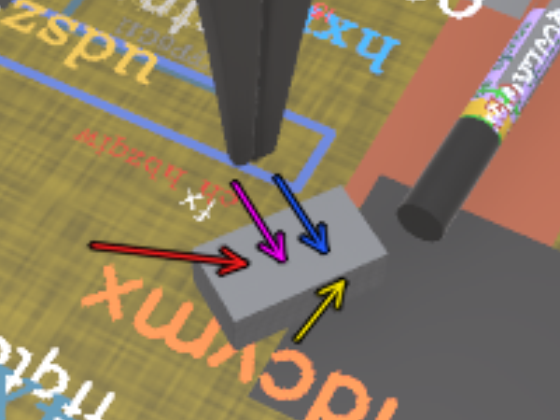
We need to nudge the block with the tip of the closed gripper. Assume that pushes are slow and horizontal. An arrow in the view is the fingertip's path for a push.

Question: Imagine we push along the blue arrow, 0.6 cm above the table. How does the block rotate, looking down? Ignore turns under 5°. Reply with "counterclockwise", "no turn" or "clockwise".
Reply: clockwise
